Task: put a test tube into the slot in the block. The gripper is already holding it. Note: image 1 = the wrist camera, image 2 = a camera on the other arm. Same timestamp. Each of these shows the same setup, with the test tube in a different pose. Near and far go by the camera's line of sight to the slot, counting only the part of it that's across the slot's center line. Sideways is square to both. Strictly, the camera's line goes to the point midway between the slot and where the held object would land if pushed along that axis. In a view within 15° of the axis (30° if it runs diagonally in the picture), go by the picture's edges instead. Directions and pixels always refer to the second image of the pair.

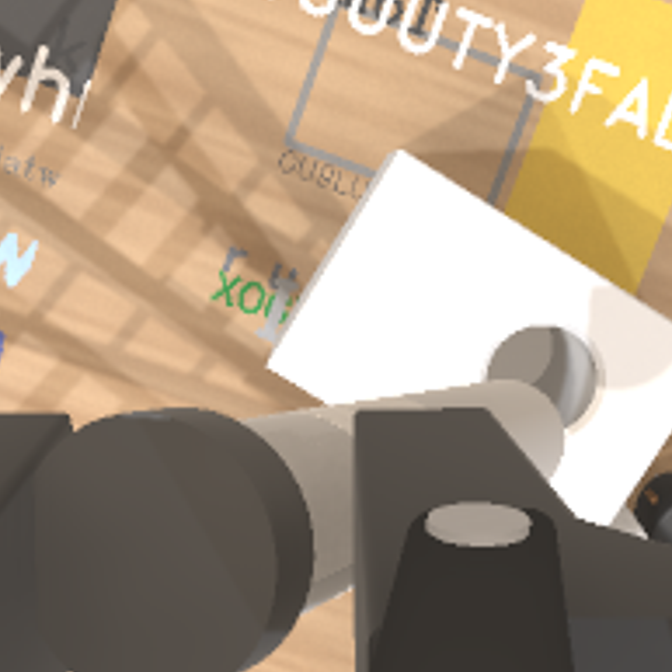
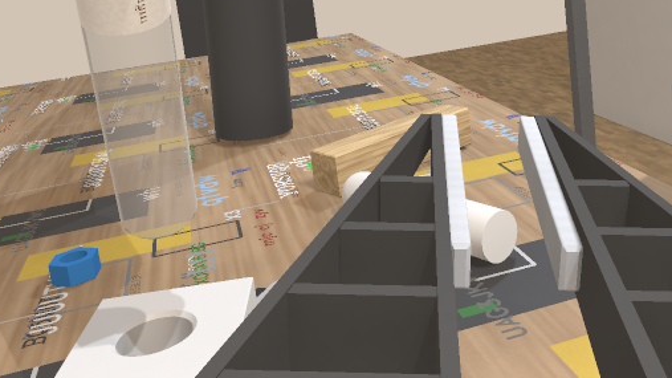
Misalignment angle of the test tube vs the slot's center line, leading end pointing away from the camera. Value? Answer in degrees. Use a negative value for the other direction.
22
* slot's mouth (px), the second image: (154, 332)
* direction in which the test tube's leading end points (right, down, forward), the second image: [-0.03, 0.87, 0.49]

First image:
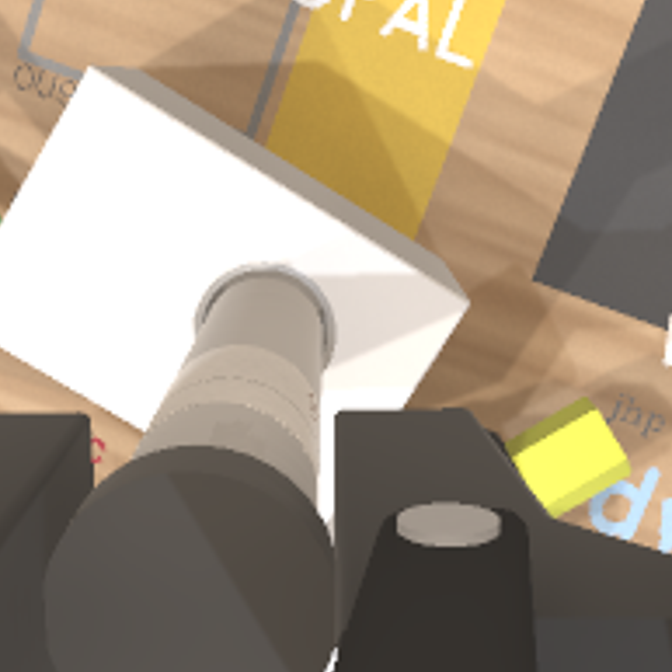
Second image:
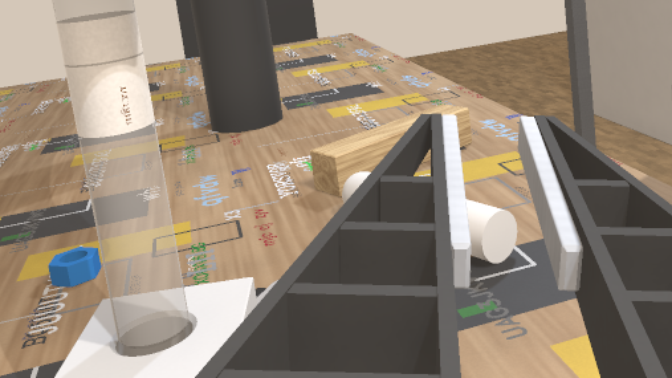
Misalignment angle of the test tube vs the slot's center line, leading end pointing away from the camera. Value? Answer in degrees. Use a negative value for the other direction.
0
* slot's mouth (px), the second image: (154, 332)
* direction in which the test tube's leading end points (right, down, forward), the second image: [0.11, 0.98, 0.17]

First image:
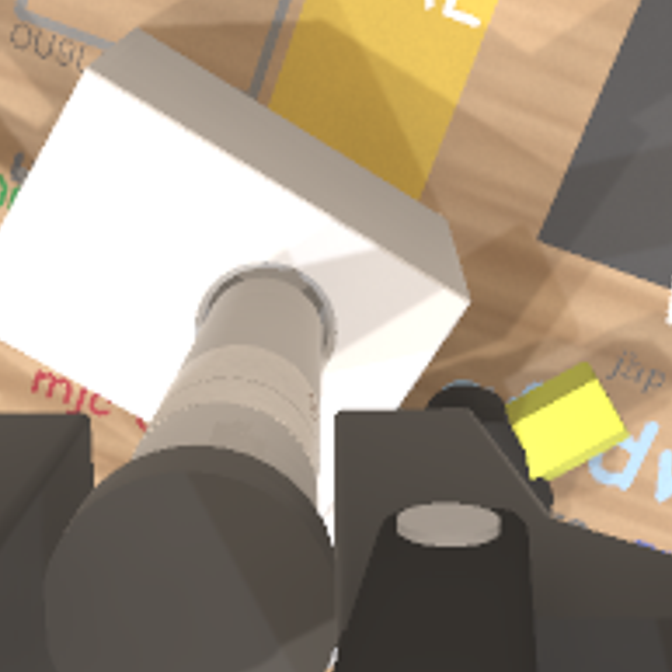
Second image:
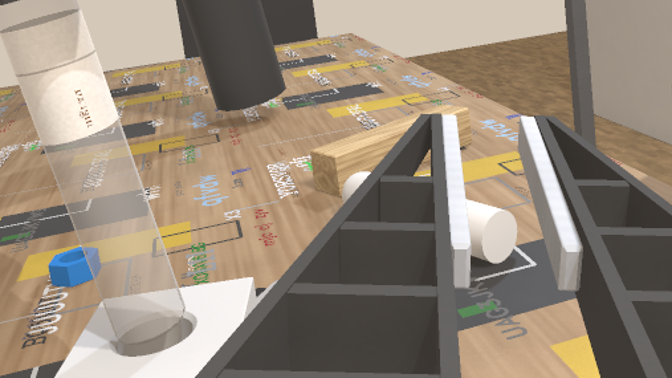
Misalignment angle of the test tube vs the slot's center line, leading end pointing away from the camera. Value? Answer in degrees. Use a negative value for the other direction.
2
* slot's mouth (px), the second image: (154, 332)
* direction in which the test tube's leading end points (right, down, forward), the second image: [0.23, 0.94, 0.24]

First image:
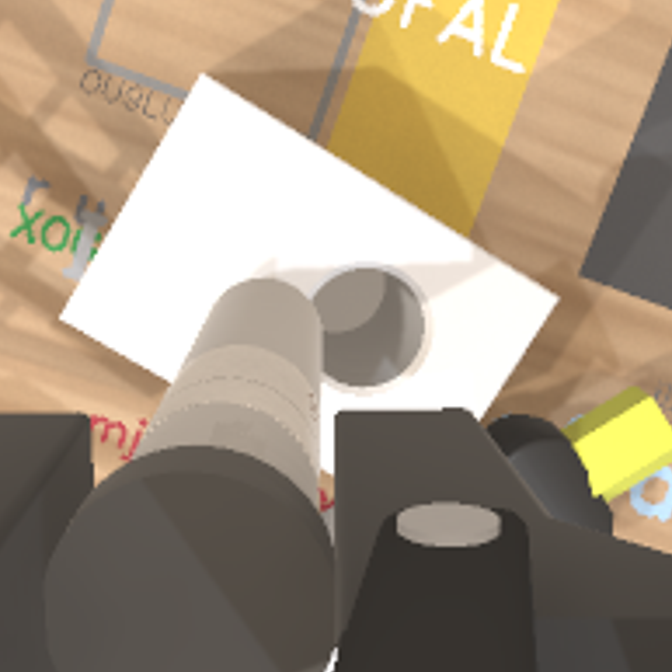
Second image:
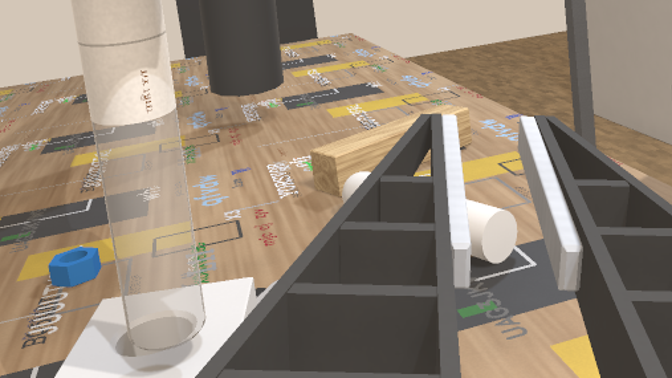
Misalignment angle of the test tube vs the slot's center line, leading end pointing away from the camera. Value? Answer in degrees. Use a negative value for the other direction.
5
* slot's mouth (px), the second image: (154, 332)
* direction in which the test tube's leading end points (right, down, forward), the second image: [0.06, 0.97, 0.24]

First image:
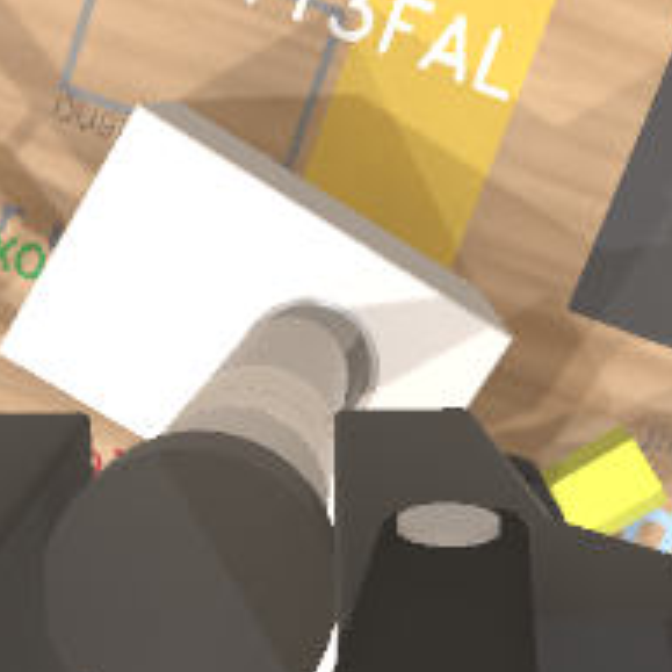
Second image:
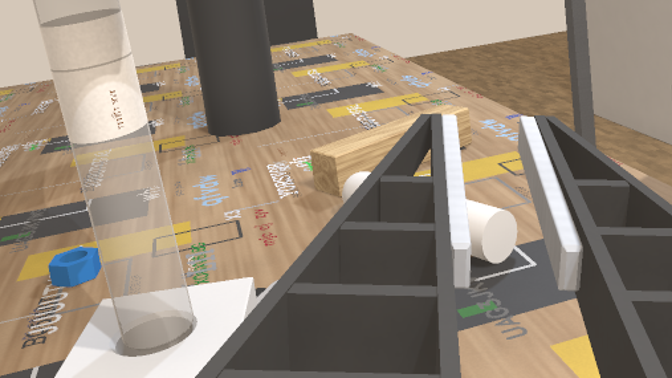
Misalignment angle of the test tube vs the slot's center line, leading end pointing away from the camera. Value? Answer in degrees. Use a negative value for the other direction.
3
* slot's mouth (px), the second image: (154, 332)
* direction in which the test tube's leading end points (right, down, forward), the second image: [0.14, 0.96, 0.23]

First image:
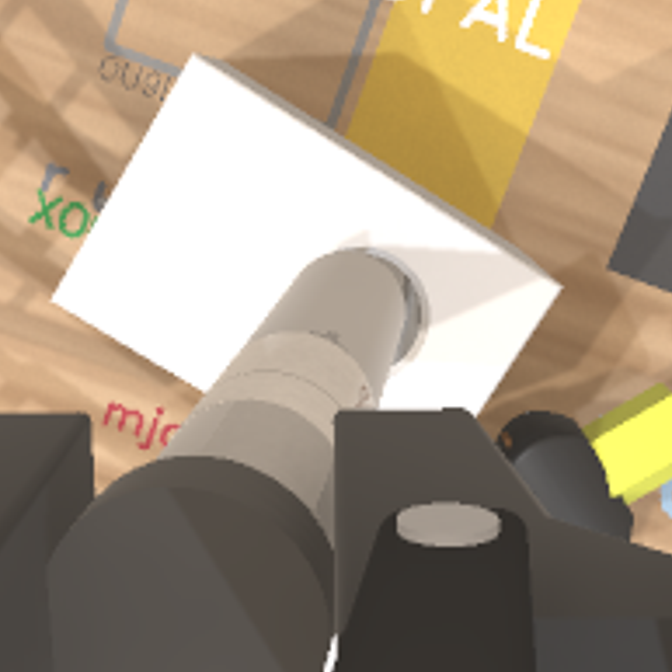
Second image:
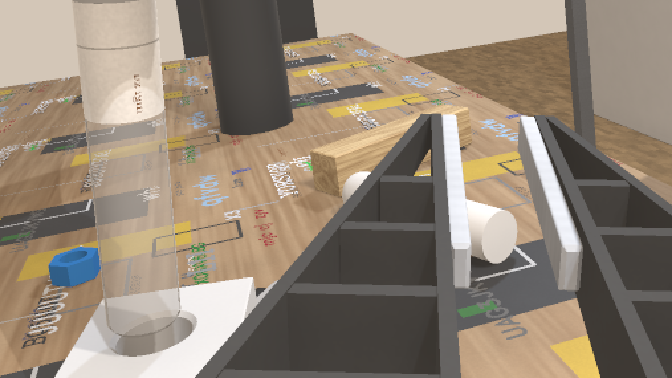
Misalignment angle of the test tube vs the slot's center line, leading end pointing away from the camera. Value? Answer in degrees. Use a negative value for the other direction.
6
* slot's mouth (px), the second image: (154, 332)
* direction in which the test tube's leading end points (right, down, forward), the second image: [0.00, 0.97, 0.23]
